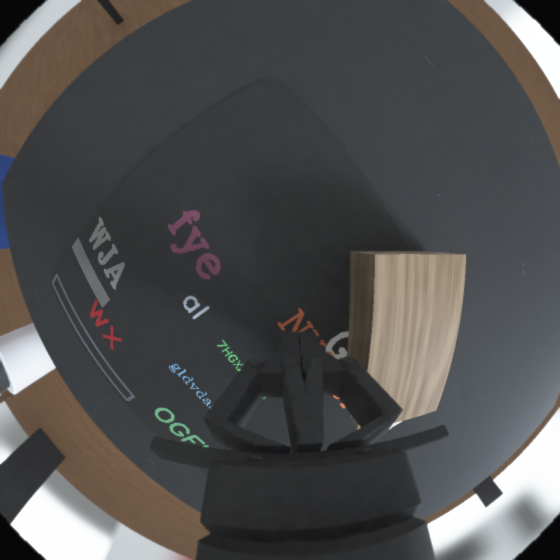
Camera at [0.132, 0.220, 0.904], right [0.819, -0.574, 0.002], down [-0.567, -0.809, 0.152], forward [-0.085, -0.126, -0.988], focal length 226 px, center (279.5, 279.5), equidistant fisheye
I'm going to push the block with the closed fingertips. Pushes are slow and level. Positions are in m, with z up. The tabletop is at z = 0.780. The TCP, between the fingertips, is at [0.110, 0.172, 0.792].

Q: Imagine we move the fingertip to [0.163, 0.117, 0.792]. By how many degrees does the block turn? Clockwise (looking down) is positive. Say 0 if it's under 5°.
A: -50

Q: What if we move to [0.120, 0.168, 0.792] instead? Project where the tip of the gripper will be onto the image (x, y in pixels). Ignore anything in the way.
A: [316, 339]
